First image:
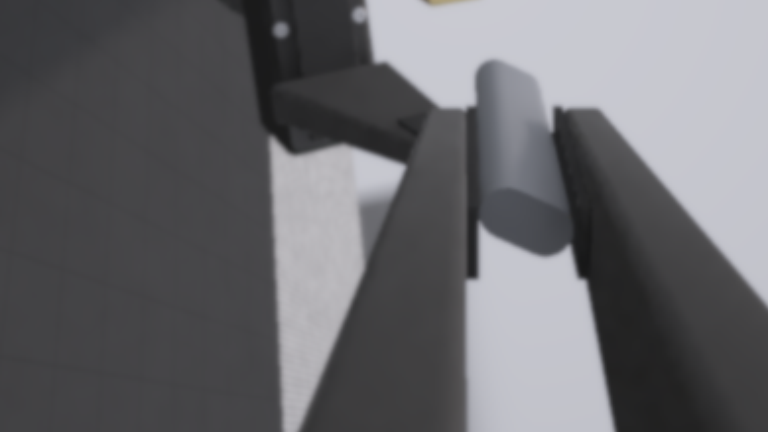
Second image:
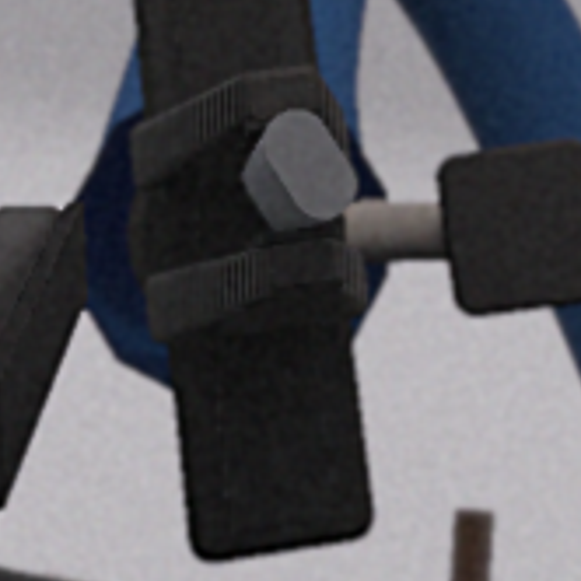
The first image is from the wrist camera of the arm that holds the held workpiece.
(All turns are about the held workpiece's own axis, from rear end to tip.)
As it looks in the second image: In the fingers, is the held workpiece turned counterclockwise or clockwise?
counterclockwise
